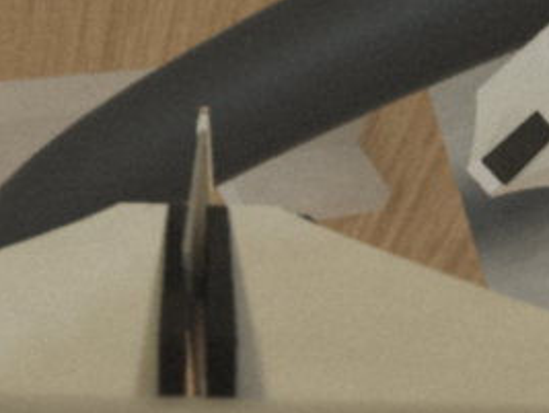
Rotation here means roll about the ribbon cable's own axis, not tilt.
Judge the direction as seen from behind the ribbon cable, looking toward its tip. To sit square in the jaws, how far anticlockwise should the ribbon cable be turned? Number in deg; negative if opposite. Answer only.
-5
